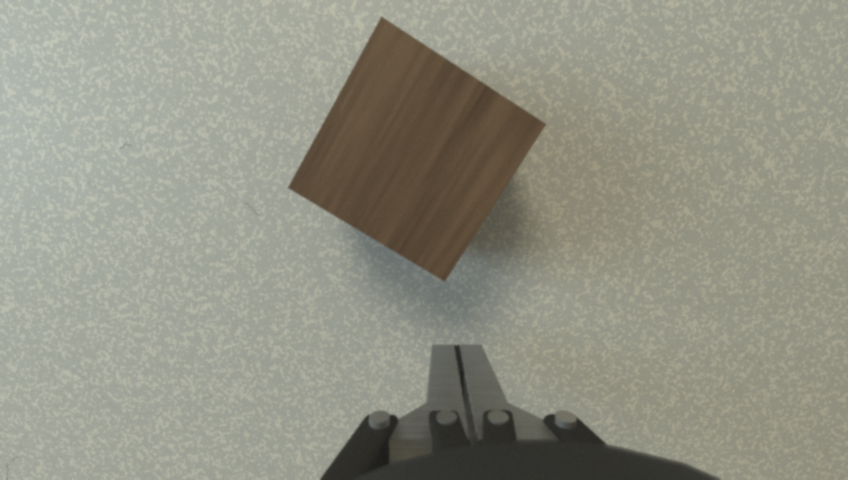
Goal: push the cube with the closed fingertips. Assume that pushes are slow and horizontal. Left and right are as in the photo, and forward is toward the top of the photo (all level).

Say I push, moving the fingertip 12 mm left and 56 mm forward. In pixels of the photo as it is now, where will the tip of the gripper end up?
[421, 193]

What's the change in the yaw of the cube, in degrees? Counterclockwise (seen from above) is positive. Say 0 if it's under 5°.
0

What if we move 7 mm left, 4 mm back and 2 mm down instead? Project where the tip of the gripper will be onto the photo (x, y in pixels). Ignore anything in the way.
[436, 366]
